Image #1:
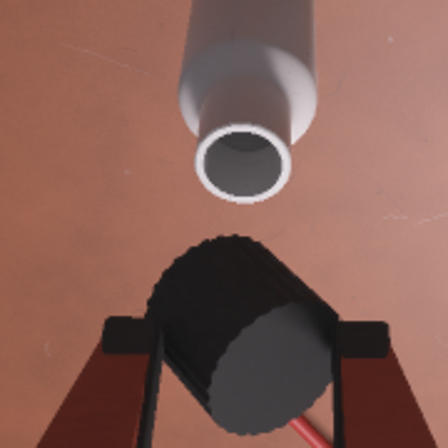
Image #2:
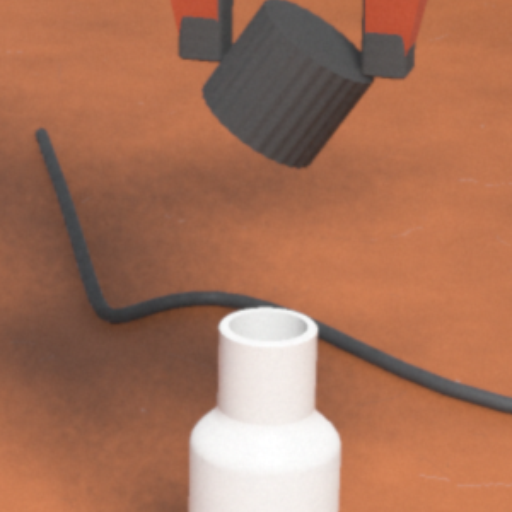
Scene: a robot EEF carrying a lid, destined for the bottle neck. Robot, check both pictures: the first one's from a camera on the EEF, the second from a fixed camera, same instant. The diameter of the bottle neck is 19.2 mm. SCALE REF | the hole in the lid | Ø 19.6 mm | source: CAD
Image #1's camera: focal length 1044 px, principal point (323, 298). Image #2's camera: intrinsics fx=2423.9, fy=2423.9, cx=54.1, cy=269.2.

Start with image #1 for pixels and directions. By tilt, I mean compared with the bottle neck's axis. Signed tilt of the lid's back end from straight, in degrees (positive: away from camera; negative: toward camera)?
-8°
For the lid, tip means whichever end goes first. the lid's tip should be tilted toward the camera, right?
yes
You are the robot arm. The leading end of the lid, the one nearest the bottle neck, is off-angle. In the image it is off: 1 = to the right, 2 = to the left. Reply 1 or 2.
2
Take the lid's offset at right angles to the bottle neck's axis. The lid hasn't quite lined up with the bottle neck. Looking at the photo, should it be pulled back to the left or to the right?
It should be pulled back to the right.
